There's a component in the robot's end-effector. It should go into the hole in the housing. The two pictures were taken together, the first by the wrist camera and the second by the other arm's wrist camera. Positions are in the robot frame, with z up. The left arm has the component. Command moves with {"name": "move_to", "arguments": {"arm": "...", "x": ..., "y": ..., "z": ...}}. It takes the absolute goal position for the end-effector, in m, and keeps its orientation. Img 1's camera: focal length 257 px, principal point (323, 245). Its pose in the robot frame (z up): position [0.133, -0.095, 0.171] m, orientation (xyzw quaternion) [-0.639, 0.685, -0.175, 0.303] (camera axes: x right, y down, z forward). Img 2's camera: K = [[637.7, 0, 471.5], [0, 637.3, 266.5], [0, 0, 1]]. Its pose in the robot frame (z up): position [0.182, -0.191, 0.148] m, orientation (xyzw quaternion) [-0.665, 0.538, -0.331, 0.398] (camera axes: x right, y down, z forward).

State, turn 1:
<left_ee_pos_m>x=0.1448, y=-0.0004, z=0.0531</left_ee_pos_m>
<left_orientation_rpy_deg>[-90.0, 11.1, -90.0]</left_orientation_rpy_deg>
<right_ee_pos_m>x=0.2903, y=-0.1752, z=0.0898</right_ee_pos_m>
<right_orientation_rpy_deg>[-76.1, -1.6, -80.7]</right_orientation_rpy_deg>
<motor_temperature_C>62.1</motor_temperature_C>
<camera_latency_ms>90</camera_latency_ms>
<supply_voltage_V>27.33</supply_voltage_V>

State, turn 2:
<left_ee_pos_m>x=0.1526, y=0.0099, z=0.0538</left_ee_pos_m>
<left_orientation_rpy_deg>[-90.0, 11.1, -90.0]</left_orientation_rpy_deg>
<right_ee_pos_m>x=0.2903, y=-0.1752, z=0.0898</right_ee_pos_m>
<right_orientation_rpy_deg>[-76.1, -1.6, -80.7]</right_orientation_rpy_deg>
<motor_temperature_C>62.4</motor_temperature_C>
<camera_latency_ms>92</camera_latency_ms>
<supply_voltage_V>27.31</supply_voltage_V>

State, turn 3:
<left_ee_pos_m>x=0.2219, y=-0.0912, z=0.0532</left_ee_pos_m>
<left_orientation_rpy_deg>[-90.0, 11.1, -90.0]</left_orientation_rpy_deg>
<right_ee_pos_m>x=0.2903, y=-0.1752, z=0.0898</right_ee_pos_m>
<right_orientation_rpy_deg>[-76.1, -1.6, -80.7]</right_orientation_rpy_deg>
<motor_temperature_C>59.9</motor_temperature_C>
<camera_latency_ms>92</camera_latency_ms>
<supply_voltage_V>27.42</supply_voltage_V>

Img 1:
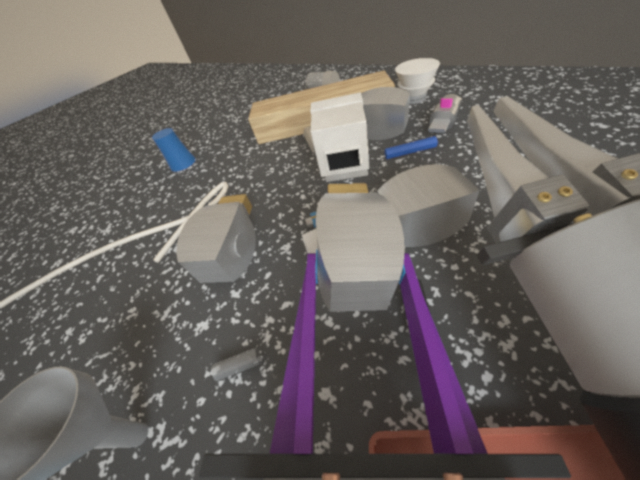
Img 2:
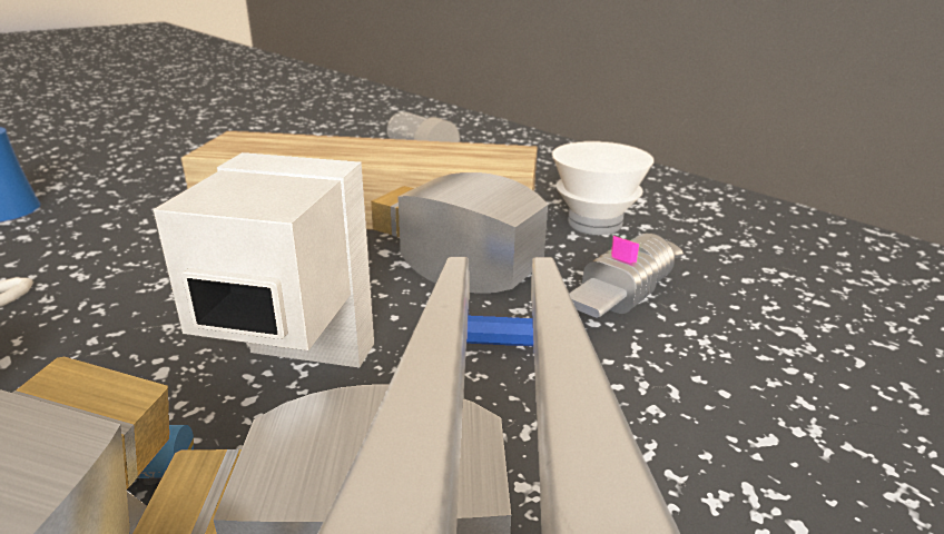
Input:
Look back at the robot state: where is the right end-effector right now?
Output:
x=0.2903, y=-0.1752, z=0.0898

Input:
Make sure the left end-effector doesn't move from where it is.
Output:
{"name": "move_to", "arguments": {"arm": "left", "x": 0.2219, "y": -0.0912, "z": 0.0532}}

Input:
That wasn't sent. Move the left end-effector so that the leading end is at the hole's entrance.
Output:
{"name": "move_to", "arguments": {"arm": "left", "x": 0.2709, "y": -0.0911, "z": 0.0483}}
